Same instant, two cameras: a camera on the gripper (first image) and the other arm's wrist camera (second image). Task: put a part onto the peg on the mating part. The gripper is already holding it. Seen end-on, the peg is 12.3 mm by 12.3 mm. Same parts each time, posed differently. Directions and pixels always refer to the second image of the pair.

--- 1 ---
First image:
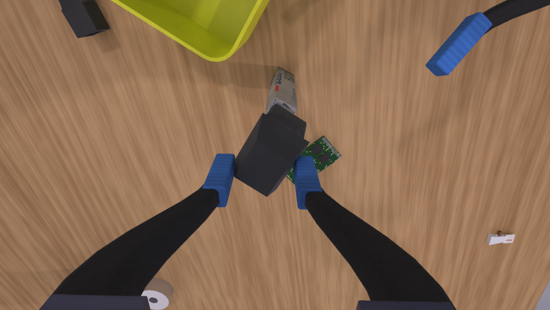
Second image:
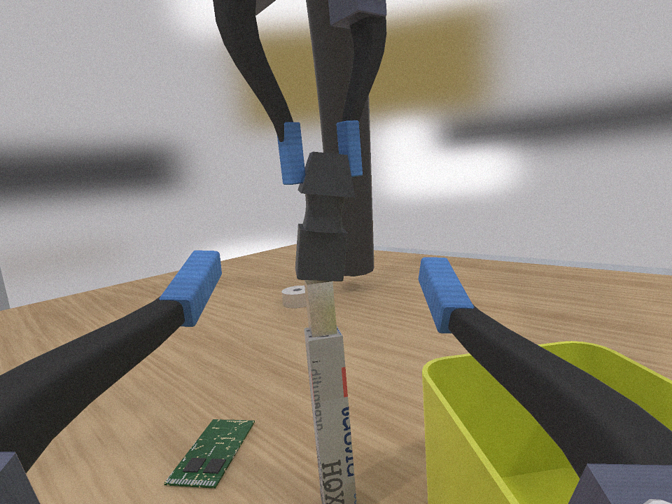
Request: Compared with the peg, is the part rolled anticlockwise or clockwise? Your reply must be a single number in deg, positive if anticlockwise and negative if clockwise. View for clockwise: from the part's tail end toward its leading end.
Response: -3
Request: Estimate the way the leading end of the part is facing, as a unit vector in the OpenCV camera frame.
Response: [-0.08, 0.98, 0.20]

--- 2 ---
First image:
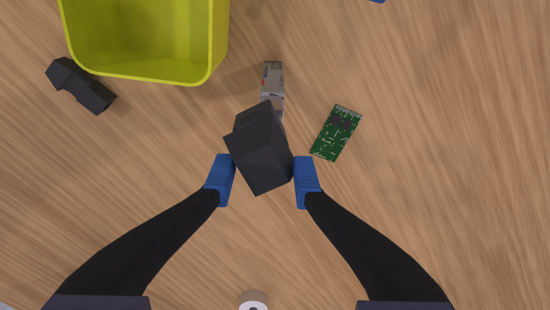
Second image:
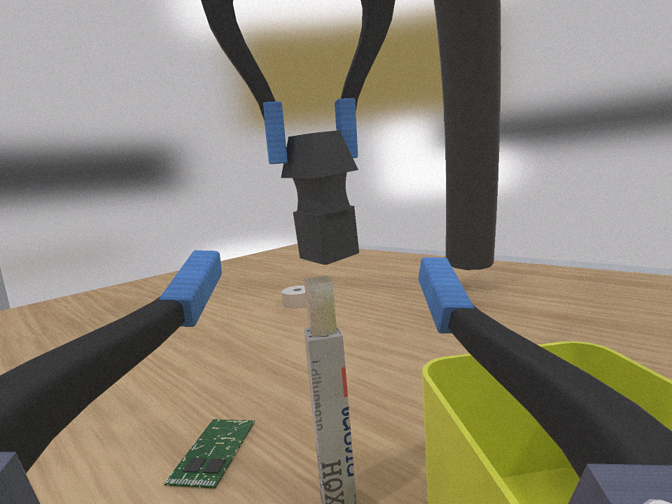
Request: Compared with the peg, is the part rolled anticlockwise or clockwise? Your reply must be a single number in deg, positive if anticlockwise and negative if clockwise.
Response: 27
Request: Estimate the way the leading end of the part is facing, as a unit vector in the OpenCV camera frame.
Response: [0.12, 0.96, 0.27]

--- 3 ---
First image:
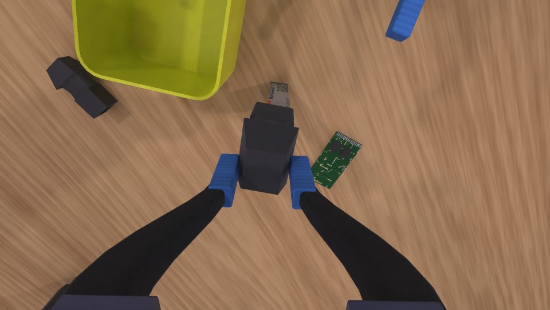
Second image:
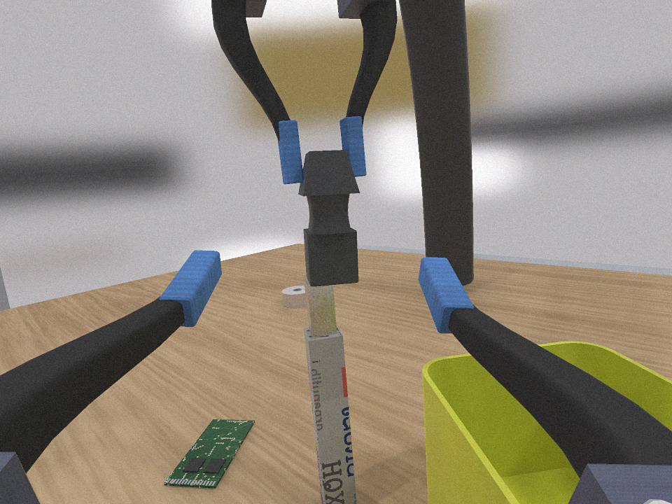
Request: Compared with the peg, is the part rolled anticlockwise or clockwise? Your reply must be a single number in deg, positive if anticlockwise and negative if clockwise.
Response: -2
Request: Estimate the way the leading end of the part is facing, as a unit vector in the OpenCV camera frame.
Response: [0.05, 0.98, 0.18]

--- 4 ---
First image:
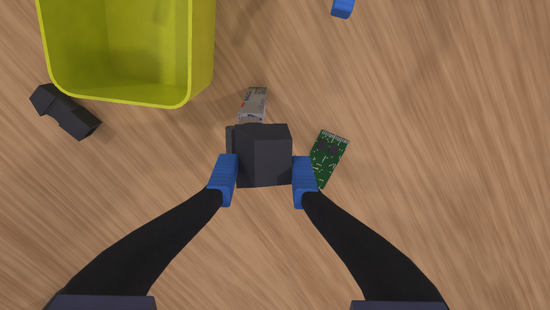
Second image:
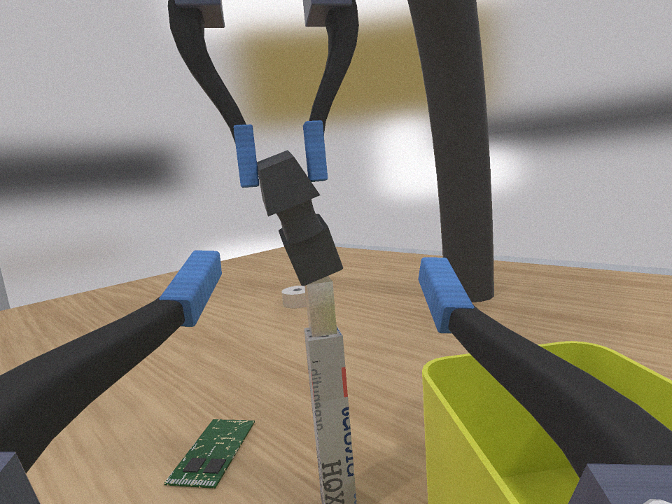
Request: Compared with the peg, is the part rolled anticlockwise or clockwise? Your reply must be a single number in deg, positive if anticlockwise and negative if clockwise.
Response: 0
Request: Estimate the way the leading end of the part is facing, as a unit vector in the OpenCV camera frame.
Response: [0.31, 0.84, 0.44]

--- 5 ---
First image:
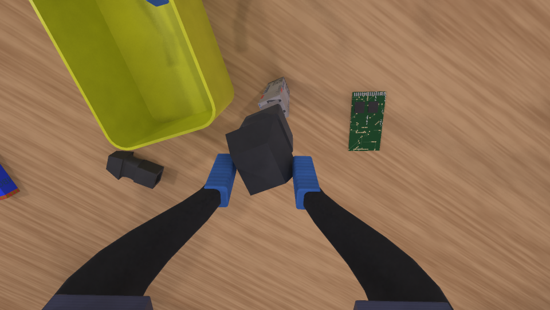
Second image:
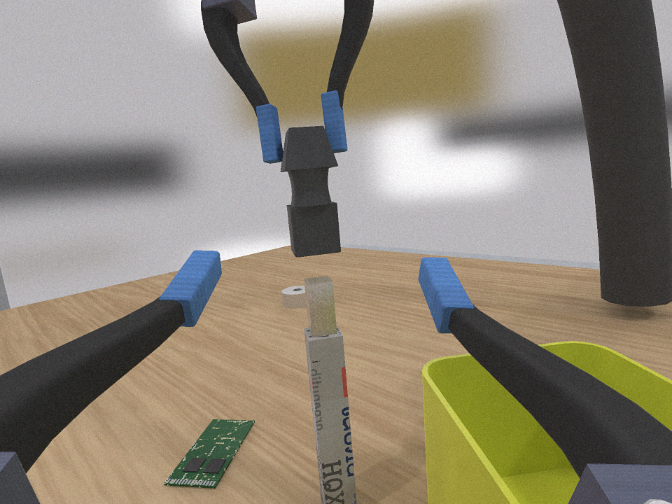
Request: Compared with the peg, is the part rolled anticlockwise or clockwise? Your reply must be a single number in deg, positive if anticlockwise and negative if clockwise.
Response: 0
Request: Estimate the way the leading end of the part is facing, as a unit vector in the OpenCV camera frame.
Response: [0.08, 0.98, 0.18]
